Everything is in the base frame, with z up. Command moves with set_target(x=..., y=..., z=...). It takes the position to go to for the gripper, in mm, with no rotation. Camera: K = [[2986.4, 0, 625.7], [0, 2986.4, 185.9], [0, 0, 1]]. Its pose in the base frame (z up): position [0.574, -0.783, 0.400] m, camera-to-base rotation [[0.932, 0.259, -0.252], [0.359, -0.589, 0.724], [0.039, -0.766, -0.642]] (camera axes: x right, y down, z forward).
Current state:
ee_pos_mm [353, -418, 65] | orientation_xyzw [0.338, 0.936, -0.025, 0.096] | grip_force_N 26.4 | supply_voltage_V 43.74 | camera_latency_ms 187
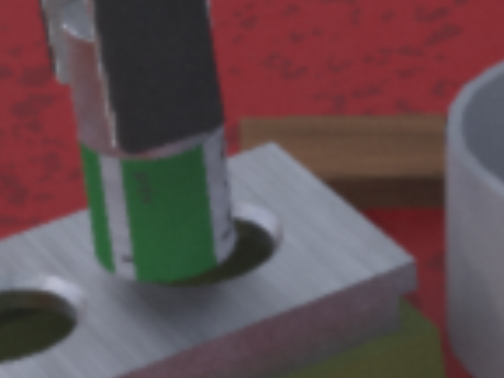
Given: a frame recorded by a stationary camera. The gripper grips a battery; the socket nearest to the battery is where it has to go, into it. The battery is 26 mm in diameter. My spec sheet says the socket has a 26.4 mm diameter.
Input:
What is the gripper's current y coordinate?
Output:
-418
